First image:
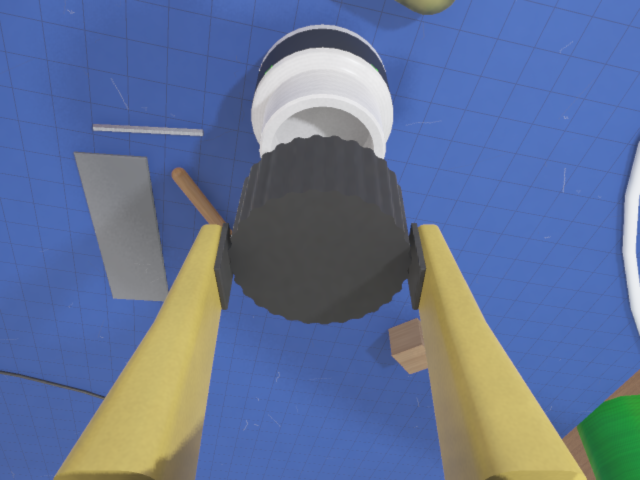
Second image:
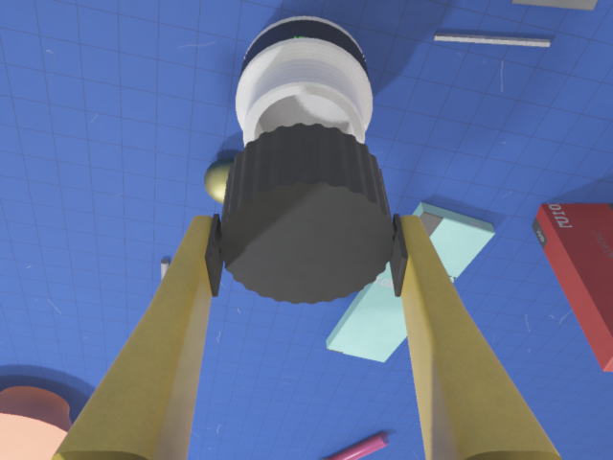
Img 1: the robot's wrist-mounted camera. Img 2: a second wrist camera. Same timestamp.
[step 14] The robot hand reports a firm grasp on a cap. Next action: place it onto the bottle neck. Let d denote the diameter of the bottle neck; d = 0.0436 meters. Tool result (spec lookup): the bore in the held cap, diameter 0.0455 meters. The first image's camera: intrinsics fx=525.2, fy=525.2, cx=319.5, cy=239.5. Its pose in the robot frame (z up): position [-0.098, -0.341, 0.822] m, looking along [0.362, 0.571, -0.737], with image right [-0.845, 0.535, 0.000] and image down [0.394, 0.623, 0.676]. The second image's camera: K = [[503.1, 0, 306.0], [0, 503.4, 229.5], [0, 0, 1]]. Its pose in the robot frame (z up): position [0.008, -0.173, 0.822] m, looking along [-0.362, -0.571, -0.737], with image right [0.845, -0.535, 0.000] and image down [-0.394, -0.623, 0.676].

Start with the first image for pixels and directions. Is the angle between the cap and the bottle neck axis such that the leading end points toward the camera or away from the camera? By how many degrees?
away, 2°

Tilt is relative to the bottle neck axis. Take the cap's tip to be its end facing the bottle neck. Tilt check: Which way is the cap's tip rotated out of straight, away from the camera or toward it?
The tip is rotated 2° away from the camera.

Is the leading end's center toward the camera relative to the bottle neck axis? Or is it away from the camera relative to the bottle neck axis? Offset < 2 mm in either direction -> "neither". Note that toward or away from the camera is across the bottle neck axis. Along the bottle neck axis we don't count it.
neither

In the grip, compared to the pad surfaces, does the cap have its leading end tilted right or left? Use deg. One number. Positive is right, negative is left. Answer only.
2

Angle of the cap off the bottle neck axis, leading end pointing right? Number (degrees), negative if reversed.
1
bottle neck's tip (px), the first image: [322, 153]
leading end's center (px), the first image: [321, 205]
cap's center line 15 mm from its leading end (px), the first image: [320, 237]
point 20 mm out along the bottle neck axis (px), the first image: [322, 188]
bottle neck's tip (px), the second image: [304, 140]
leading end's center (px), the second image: [304, 189]
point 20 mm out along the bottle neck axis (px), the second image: [303, 173]
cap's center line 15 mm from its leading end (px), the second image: [306, 222]
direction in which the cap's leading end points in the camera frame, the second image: [-0.03, -0.70, 0.71]
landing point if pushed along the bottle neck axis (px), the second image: [305, 139]
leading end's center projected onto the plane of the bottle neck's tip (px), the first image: [321, 153]
